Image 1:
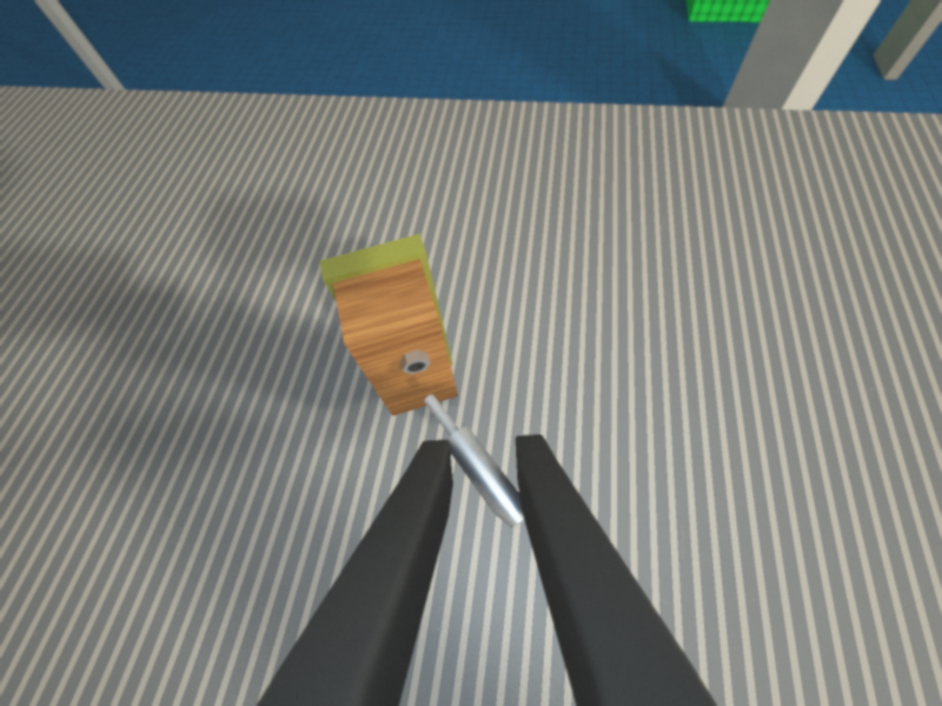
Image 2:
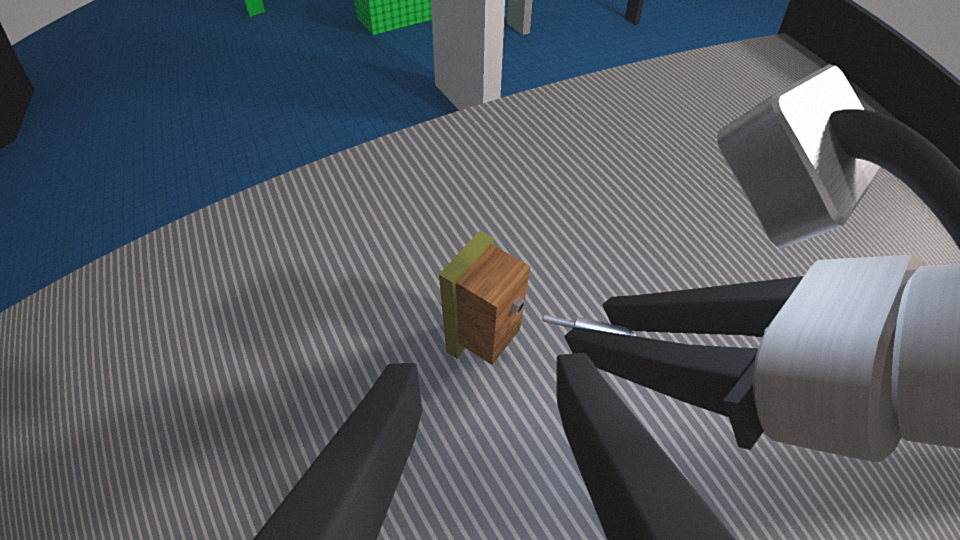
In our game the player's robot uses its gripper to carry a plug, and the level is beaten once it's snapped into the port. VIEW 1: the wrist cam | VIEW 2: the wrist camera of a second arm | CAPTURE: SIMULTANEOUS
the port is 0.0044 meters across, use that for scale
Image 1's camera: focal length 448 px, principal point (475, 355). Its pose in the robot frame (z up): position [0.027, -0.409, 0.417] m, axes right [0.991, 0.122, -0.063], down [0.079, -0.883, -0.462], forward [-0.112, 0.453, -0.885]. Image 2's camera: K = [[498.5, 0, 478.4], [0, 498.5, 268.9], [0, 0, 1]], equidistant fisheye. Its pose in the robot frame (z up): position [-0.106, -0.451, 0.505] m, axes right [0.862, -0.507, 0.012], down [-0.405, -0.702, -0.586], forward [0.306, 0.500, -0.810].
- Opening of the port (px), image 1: (416, 366)
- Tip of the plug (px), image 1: (428, 397)
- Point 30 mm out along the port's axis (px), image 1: (437, 443)
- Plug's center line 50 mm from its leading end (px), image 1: (517, 518)
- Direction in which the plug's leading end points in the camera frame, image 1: [-0.58, -0.69, 0.43]
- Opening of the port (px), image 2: (520, 307)
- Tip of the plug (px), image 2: (542, 317)
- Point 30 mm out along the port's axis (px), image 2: (567, 335)
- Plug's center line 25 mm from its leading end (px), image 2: (587, 328)
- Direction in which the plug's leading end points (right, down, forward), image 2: [-0.96, -0.22, 0.18]
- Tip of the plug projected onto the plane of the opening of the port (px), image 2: (522, 305)
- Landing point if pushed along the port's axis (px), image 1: (419, 364)

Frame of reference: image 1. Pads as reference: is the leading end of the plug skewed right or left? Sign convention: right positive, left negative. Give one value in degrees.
-34

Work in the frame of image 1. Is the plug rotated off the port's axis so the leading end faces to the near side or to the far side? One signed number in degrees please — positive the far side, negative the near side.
+3

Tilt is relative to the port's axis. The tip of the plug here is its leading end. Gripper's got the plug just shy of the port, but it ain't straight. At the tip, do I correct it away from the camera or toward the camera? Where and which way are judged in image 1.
Toward

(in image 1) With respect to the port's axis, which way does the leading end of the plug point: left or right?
Left

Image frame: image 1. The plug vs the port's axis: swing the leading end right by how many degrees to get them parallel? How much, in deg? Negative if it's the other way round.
+19

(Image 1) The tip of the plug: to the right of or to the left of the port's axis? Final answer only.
Right

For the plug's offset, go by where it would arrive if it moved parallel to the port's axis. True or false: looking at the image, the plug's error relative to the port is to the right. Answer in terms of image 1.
True

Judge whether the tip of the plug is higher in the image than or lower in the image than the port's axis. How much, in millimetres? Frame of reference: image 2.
Higher, 1 mm

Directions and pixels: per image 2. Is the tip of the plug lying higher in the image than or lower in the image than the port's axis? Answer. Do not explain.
Higher
